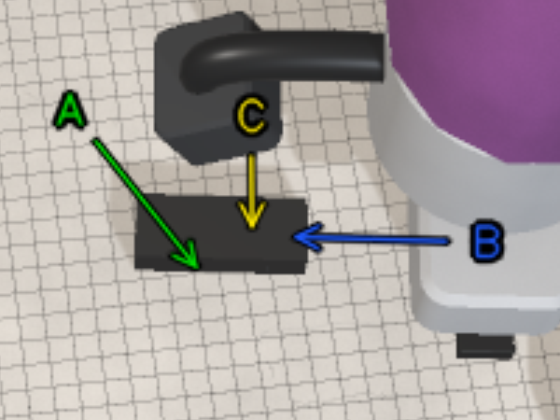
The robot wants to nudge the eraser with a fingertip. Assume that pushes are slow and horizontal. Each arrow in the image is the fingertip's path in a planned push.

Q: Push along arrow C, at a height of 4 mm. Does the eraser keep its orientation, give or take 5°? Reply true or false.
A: false
